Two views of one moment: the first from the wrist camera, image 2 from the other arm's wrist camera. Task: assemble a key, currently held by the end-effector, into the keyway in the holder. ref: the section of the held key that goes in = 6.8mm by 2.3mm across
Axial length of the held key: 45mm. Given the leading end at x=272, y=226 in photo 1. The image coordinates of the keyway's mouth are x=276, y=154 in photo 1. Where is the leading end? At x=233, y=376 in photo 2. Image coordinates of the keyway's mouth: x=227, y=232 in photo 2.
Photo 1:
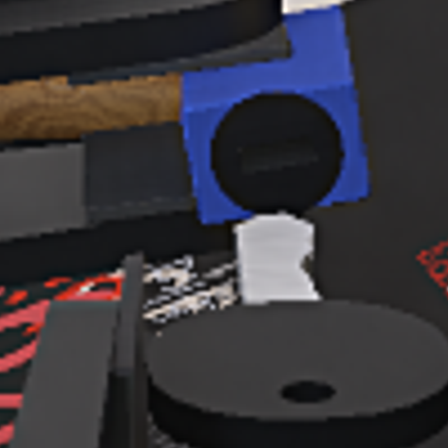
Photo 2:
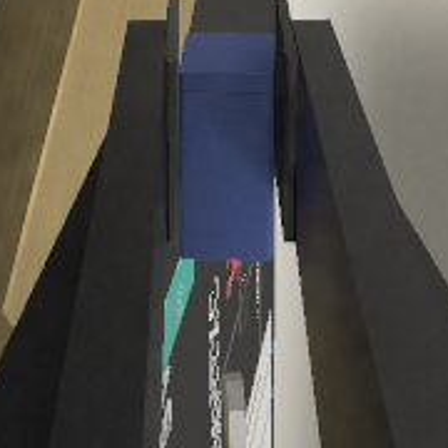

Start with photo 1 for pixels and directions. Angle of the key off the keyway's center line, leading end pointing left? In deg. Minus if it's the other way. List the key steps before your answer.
Leading end at x=272, y=226
30 mm back along its center line: x=297, y=359
If it were straight, that would be at x=281, y=373
The difference has a component of 16.6 px right
At about 13.3 px/mm, that's 16.6 / 13.3 = 1.2 mm
Its rear end leans asin(1.2 / 30) = 2° that way, so its leading end points left
Answer: +2
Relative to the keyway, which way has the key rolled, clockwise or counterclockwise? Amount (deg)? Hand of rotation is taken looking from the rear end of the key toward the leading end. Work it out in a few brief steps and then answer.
Across its leading end, its midline runs from x=261, y=227 to x=284, y=226
Matched to the keyway, that would run from x=261, y=228 to x=284, y=224
So it's rolled about 9° clockwise
Answer: Clockwise, 9 degrees
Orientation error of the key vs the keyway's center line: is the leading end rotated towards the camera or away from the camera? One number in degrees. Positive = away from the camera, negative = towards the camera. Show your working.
If it were straight, the key would be seen about 21° from end-on
It's seen about 20° from end-on
Its rear end leans 21 - 20 = 1° towards the camera, so its leading end points away from the camera
Answer: +1
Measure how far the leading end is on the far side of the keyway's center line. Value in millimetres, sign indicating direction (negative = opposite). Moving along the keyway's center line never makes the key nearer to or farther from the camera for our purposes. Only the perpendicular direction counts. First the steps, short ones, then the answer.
Photo 1: leading end at x=272, y=226, keyway at x=276, y=154
Photo 2: leading end at x=233, y=376, keyway at x=227, y=232
Let g be the gap along the axis, d the offset away from photo 1's camera, and s the offset to the right in photo 1
s ≈ -0.8 mm
In photo 1 it looks 6.2 mm out along the axis: 0.34 g + 0.94 d = 6.2
In photo 2 it looks 19.0 mm out along the axis: 0.9 g + 0.03 d - 0.43 s = 19.0
Solving: g = 20.8 mm, d = -0.9 mm
Answer: -0.9
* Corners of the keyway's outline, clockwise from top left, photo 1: x=237, y=148, x=311, y=135, x=315, y=161, x=242, y=173
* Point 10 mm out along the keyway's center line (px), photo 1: x=279, y=191
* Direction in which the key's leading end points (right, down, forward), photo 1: [-0.08, -0.23, 0.97]
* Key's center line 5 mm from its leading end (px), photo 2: x=234, y=408
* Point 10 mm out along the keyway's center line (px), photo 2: x=226, y=301
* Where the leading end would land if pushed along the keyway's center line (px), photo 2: x=234, y=235
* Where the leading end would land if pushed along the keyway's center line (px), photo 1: x=268, y=146
